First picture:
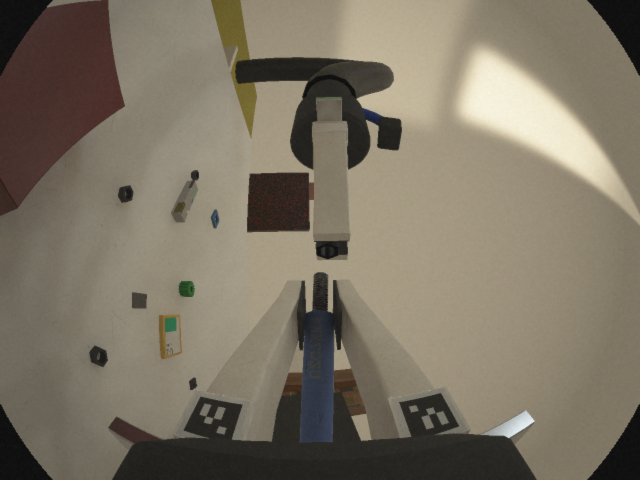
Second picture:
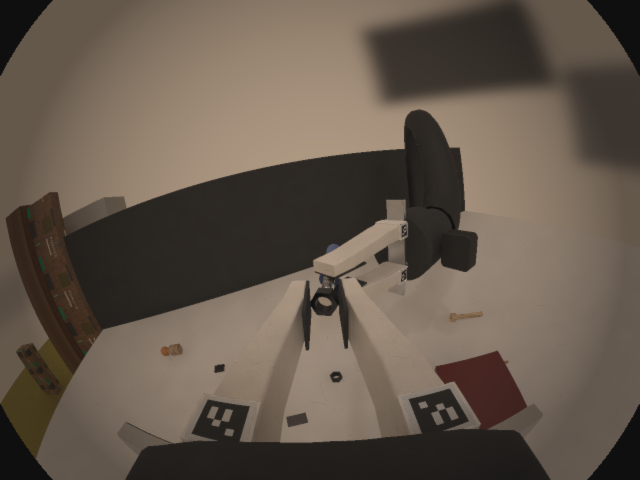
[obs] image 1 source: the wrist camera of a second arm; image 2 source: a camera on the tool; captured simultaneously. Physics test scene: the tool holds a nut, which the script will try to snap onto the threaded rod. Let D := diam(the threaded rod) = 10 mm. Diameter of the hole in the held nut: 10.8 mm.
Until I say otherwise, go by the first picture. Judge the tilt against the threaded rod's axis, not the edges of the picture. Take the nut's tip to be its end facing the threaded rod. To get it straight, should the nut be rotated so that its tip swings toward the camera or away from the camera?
Away from the camera
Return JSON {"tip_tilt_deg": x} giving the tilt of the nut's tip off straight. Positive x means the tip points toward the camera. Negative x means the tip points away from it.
{"tip_tilt_deg": 8}
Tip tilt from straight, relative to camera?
8° toward the camera.
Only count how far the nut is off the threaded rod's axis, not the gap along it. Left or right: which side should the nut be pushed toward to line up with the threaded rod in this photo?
left
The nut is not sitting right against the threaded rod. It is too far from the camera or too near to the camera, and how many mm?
Too near to the camera, by 1.2 mm.
